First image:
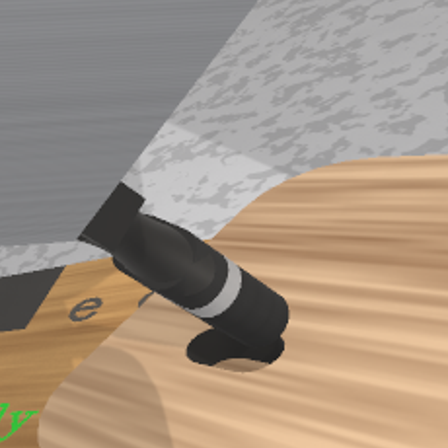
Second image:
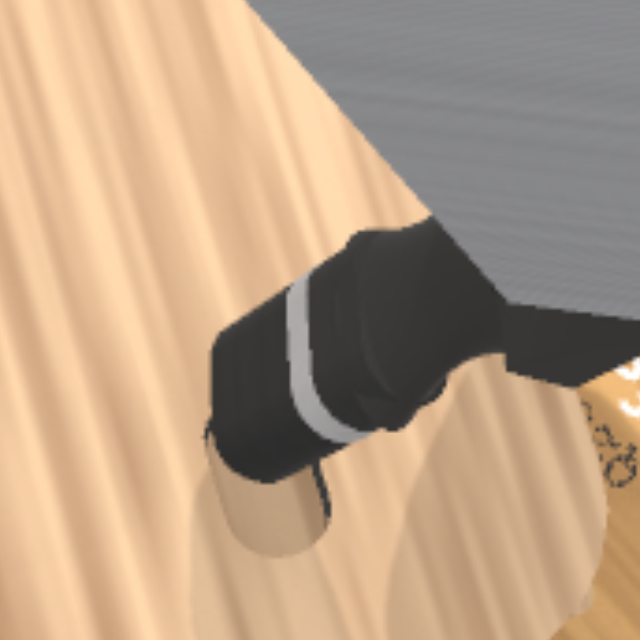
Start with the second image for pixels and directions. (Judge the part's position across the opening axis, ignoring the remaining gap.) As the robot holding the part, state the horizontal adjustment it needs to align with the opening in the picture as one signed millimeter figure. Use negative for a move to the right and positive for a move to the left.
-2 mm

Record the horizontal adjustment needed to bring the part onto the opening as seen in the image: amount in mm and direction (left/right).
2 mm right

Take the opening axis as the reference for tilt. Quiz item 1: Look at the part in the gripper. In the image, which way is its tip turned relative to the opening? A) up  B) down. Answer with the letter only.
B

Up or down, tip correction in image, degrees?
Up 10°

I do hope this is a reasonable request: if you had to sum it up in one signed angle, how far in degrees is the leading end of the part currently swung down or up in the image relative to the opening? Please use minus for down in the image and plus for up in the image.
-10°

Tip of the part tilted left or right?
Left

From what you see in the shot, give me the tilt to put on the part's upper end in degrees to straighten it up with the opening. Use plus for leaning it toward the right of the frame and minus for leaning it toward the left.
-29°

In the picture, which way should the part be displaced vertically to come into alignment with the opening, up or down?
Down

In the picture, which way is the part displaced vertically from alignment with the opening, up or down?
Up

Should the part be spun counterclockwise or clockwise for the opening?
Counterclockwise
